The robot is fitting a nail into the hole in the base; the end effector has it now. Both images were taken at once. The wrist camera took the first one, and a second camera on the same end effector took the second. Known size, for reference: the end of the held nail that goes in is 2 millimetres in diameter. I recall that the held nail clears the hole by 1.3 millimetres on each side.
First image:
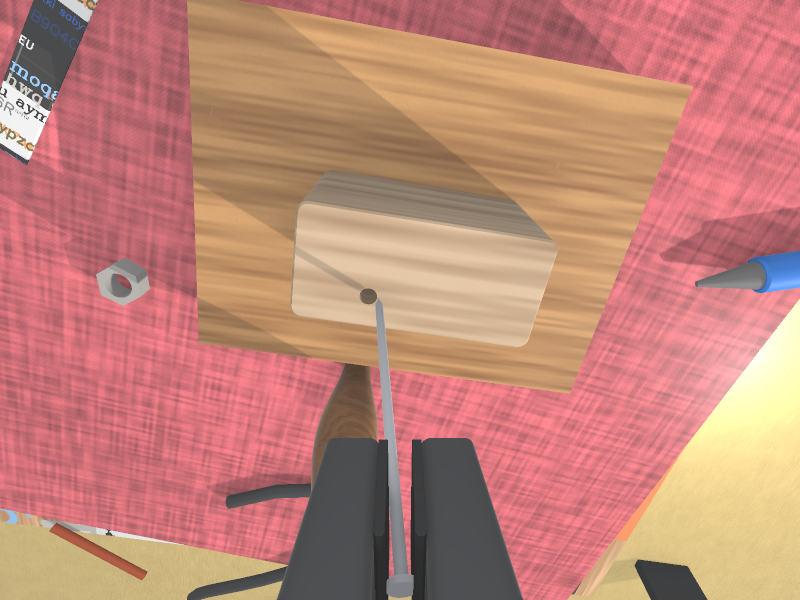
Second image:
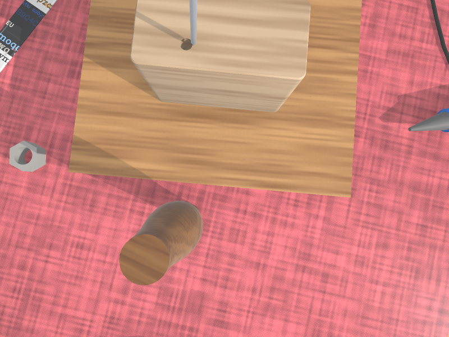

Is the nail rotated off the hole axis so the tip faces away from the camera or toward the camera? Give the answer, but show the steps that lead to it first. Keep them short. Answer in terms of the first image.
Tip at (378, 298)
50 mm back along its center line: (392, 465)
If it were straight, that would be at (365, 435)
The difference has a component of 30.4 px away from the camera
At about 4.69 px/mm, that's 30.4 / 4.69 = 6.5 mm
Its tail end leans asin(6.5 / 50) = 7° that way, so its tip points toward the camera
=> toward
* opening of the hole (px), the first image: (368, 296)
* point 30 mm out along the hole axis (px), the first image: (358, 361)
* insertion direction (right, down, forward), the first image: [0.00, -0.43, 0.90]
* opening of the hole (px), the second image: (186, 44)
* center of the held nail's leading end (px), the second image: (193, 45)
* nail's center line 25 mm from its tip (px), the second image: (193, 6)
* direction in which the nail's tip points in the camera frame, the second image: [-0.12, -0.07, 0.99]
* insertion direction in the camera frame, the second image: [-0.02, 0.06, 1.00]
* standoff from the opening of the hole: 0.2 mm
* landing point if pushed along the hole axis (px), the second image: (193, 45)
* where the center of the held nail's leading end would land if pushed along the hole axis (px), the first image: (378, 298)
